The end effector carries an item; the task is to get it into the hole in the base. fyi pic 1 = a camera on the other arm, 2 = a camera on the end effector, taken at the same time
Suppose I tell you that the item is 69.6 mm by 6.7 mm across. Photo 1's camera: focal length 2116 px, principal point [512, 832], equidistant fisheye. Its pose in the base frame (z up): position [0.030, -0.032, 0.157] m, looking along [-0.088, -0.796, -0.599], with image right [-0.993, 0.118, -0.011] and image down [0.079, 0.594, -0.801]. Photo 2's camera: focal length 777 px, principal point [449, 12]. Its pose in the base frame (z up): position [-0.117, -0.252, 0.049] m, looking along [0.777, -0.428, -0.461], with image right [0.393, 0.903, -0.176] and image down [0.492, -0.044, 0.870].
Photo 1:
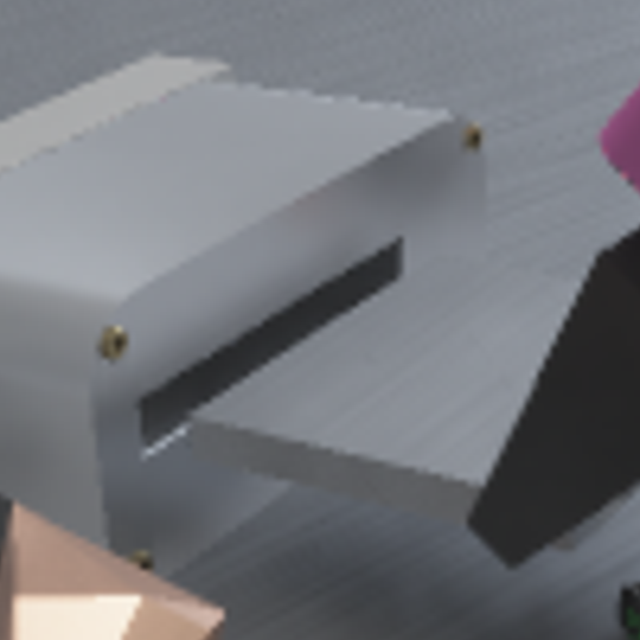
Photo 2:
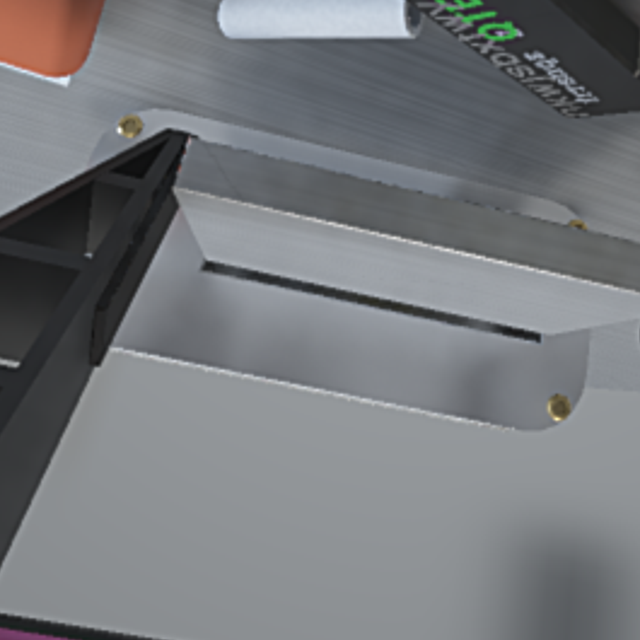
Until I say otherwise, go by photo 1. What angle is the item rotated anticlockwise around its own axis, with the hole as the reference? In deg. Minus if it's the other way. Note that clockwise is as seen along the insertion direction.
0
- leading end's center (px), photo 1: [323, 347]
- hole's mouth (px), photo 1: [282, 337]
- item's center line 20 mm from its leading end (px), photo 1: [435, 371]
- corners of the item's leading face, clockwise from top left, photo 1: [186, 415], [438, 253], [439, 291], [190, 458]
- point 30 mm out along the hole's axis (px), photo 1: [449, 372]
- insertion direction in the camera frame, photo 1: [-0.88, -0.28, 0.39]
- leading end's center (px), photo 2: [385, 280]
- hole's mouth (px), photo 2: [380, 285]
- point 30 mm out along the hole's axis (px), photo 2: [402, 266]
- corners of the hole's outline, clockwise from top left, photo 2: [215, 227], [545, 301], [540, 343], [202, 269]
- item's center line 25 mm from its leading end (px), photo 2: [405, 262]
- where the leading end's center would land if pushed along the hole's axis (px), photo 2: [380, 285]
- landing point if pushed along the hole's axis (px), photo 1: [282, 339]
